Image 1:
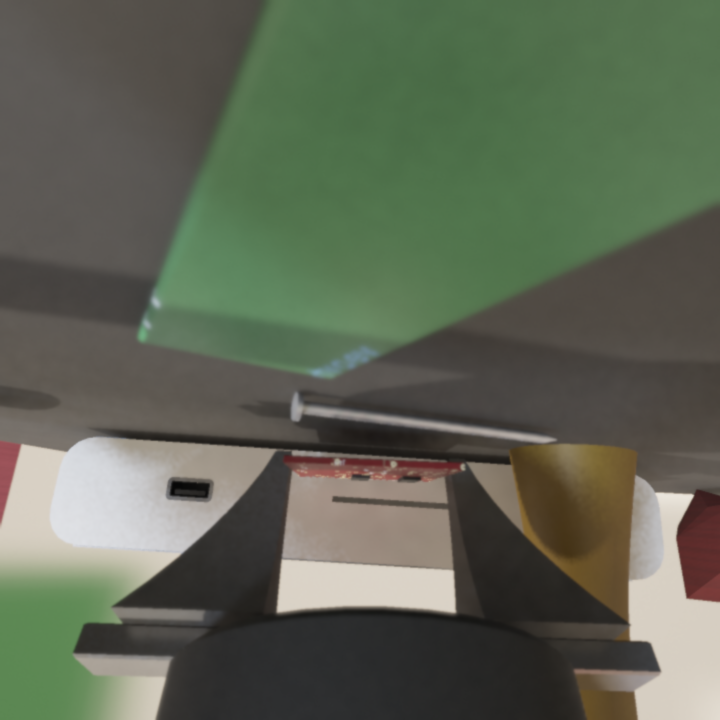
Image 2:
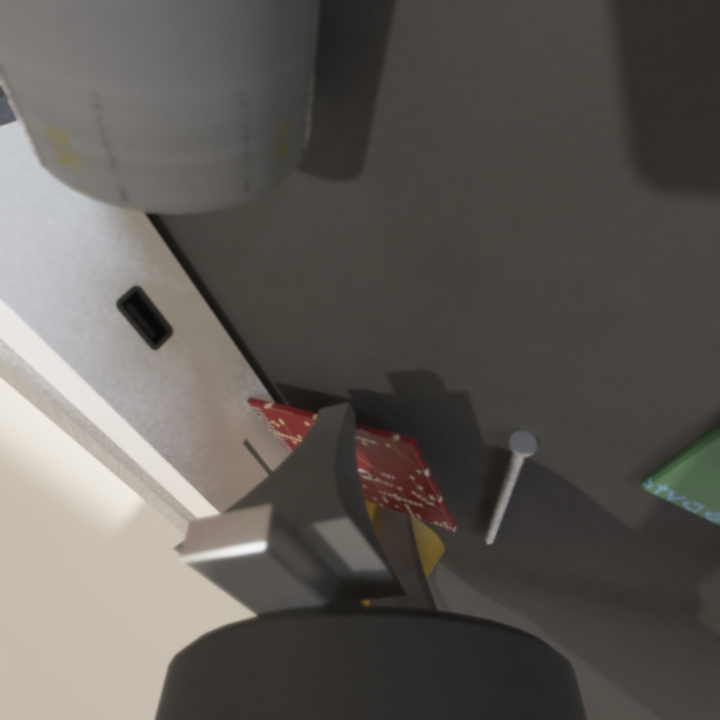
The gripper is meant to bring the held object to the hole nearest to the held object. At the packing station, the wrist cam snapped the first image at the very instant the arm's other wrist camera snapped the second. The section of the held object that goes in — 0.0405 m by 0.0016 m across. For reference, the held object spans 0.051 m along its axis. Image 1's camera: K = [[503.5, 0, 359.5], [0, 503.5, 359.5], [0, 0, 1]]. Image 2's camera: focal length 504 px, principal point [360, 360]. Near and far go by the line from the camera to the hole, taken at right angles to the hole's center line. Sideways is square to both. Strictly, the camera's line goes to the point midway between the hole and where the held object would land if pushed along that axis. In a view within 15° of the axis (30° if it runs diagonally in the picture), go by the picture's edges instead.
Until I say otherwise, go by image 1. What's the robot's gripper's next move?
Move the held object 10.4 mm right and 8.0 mm down in the image. Then guide it straight in.
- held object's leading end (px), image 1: [363, 476]
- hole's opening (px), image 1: [395, 503]
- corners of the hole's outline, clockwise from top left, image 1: [332, 495], [458, 504], [458, 510], [332, 502]
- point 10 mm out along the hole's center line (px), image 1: [399, 502]
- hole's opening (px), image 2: [276, 480]
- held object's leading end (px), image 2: [281, 442]
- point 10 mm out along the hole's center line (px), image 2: [301, 489]
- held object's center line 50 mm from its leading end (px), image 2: [433, 488]
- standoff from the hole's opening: 2.9 mm
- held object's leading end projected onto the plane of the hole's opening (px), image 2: [274, 439]
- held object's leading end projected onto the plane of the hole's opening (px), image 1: [363, 477]

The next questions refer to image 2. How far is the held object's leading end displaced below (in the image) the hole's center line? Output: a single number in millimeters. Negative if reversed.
-10.9

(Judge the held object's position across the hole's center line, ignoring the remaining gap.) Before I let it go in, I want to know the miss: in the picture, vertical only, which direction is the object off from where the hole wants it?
Up
